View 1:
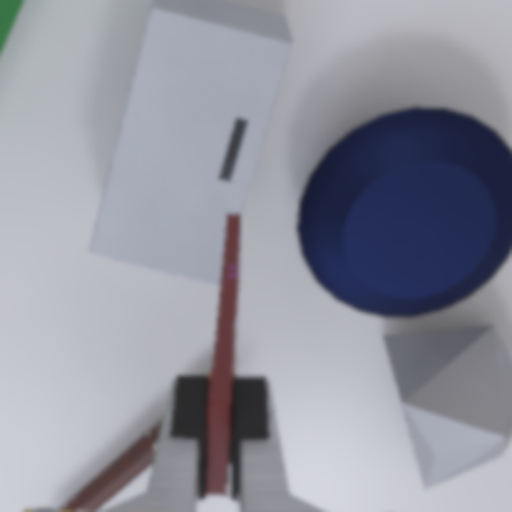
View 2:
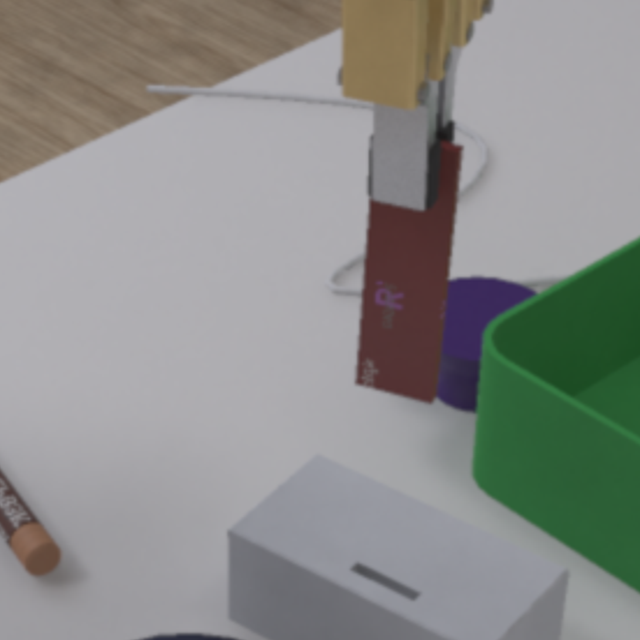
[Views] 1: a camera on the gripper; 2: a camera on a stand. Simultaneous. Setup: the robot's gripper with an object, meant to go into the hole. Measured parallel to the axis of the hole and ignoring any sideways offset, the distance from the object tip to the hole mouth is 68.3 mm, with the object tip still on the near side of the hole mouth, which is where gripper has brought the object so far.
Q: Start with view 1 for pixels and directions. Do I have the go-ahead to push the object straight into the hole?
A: No. Roll the object 14° clockwise, as seen from its back end. Then slide it straight in.
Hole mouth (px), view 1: [233, 150]
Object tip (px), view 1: [233, 252]
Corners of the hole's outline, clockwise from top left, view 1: [236, 117], [248, 120], [230, 182], [218, 179]
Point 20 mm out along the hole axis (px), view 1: [233, 174]
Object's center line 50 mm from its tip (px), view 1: [224, 369]
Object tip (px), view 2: [395, 391]
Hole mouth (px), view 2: [385, 581]
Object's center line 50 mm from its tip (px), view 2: [410, 228]
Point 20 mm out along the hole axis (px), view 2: [388, 528]
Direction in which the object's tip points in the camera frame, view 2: [-0.02, 0.77, 0.63]
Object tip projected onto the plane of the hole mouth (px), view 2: [384, 581]
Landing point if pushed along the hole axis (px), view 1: [233, 150]

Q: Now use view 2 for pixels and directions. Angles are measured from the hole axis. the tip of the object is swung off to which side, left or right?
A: left

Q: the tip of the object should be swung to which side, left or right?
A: right
